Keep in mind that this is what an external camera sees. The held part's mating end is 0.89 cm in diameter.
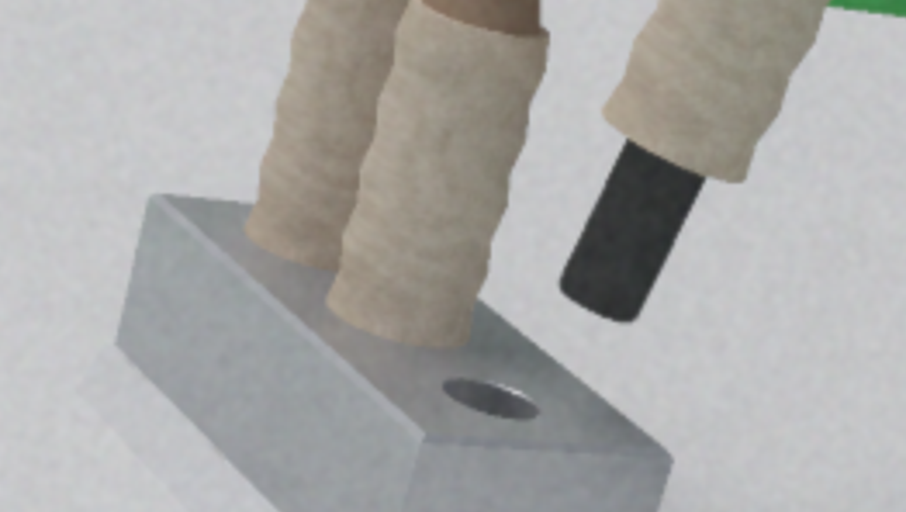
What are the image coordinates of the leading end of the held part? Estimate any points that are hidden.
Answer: [595, 303]
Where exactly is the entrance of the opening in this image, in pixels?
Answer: [491, 398]
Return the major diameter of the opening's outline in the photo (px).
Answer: 100 px
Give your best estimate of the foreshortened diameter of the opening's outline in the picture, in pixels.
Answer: 31 px
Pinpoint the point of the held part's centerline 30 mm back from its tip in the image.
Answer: [730, 27]
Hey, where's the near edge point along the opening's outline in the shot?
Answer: [486, 413]
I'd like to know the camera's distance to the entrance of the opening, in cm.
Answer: 31.0 cm
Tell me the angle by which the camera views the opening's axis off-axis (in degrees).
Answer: 72.3 degrees
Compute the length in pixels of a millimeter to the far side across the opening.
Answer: 3.0
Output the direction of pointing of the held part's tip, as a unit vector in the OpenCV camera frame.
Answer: [-0.40, 0.81, 0.43]
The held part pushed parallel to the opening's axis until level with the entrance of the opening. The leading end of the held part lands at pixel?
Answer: [563, 408]
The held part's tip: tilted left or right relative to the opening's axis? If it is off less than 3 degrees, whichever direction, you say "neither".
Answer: left
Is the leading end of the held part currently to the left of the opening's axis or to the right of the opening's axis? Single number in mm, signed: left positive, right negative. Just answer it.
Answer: -7
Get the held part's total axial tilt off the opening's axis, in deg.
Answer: 9.2 degrees
